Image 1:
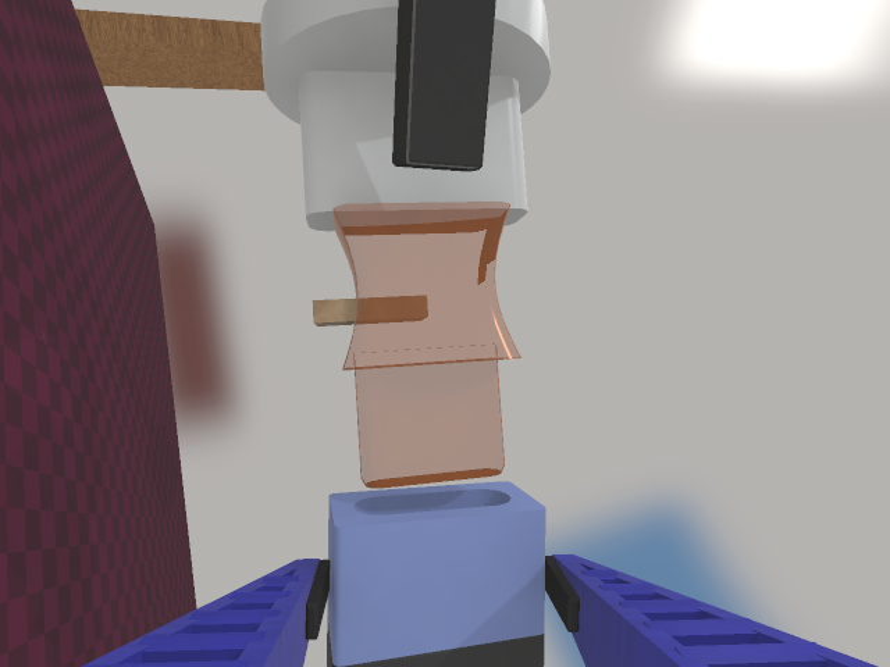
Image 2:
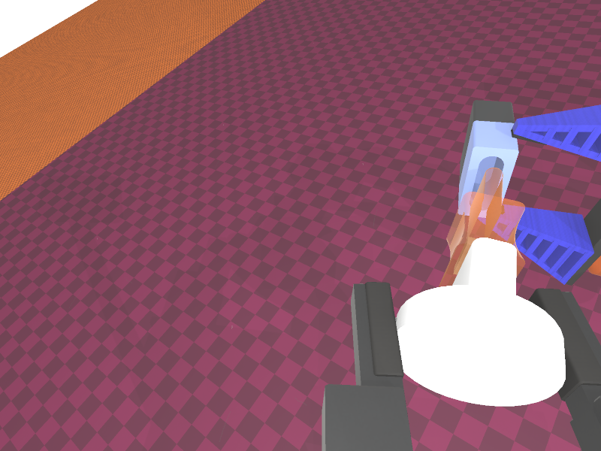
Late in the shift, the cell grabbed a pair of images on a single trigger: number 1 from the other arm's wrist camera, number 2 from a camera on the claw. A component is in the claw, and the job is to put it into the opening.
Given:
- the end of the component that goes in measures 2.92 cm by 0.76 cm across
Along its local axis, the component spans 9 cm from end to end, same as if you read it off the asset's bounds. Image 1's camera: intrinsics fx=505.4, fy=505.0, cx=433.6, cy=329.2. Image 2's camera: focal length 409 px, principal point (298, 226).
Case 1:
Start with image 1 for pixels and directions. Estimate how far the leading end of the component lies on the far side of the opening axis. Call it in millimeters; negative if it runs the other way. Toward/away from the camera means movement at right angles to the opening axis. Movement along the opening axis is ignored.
0.0

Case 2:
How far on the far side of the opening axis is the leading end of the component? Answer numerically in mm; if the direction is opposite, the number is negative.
0.0

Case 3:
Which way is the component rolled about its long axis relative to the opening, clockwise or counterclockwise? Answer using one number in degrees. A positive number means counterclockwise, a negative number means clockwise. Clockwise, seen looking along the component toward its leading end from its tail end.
-6

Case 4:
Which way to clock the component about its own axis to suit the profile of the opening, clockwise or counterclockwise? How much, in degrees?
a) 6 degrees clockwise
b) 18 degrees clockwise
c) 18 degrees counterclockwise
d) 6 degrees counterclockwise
d

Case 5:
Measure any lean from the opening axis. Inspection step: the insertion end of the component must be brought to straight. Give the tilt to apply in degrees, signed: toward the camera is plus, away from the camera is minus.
-2°

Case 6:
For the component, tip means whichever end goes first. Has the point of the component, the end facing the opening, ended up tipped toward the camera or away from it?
Toward the camera

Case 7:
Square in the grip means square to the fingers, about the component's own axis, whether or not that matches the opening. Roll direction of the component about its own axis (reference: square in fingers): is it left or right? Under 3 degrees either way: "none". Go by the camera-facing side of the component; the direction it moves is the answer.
none

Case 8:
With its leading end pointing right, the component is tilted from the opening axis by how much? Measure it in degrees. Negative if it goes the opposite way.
4
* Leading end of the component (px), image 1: (434, 478)
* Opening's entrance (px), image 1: (434, 501)
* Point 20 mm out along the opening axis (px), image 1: (435, 401)
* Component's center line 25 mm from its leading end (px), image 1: (426, 353)
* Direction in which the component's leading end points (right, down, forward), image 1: [0.06, 1.00, -0.04]
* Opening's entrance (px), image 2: (485, 184)
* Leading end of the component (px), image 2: (486, 190)
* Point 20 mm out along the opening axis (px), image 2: (486, 211)
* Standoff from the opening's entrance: 4.6 mm
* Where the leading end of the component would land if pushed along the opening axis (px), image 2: (485, 184)
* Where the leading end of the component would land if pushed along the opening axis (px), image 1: (434, 501)
